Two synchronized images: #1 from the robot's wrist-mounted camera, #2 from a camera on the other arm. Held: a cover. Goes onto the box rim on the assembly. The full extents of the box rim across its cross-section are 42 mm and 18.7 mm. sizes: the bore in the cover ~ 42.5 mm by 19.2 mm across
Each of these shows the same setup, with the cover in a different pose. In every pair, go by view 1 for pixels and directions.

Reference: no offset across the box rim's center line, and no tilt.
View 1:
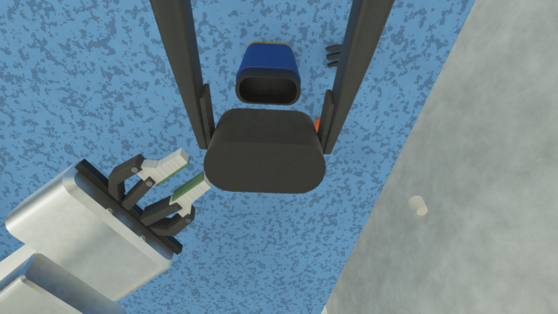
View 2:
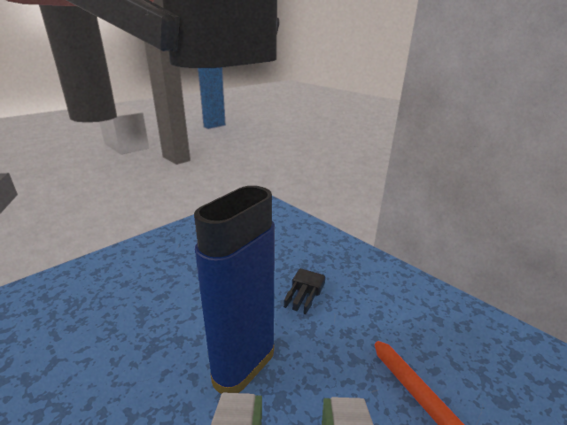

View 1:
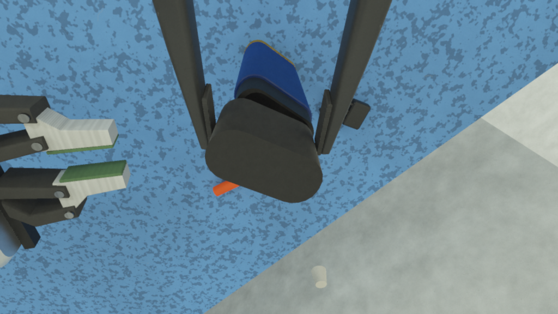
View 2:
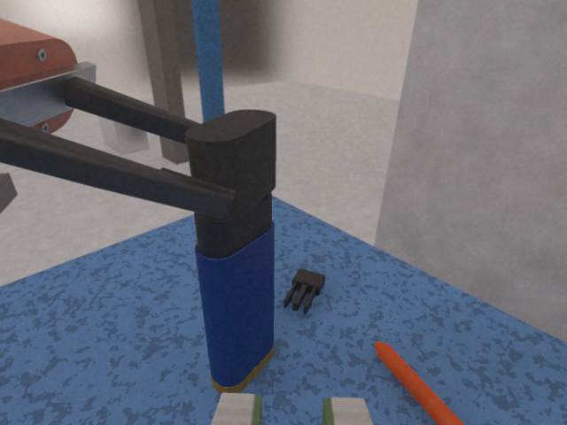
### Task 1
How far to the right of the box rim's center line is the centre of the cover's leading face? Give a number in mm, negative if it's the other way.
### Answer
-4
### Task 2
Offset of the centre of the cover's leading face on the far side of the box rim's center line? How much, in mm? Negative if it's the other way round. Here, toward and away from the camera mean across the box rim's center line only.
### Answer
2
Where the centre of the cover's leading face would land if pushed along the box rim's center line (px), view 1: (266, 126)
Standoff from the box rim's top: 5 mm

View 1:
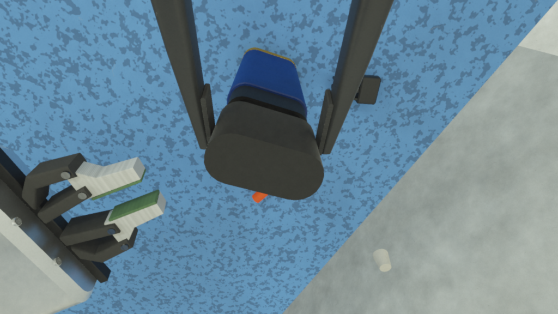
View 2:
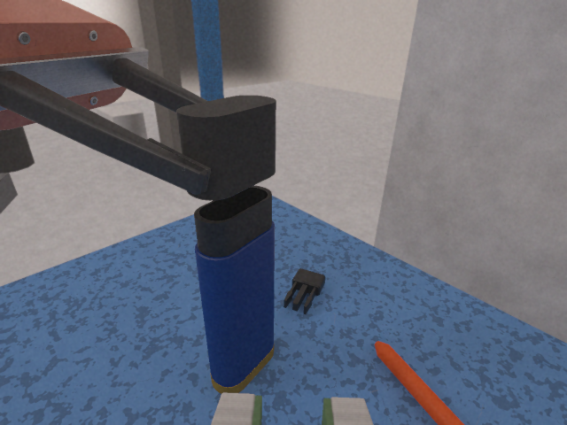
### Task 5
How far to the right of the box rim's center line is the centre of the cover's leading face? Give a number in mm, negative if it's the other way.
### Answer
0
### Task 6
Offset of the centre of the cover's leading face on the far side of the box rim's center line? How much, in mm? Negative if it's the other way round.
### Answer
0
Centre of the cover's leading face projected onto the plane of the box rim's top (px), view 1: (266, 121)
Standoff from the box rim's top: 11 mm

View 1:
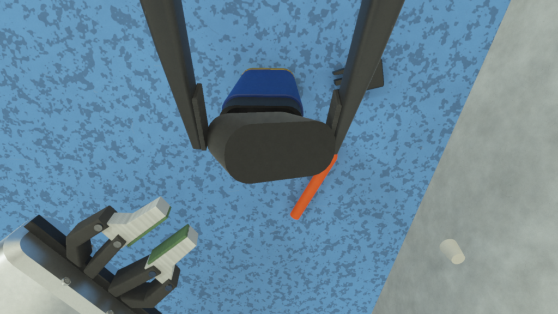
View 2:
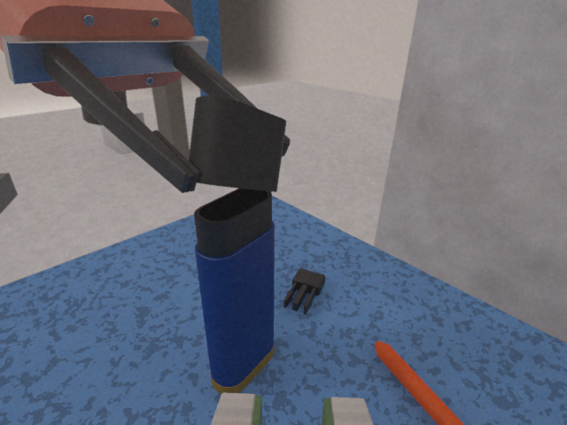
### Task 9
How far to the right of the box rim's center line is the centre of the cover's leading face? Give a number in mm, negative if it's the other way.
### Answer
-2
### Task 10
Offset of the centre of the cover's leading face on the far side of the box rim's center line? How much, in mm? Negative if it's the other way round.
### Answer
3
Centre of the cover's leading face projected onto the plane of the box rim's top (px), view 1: (256, 129)
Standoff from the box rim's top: 10 mm
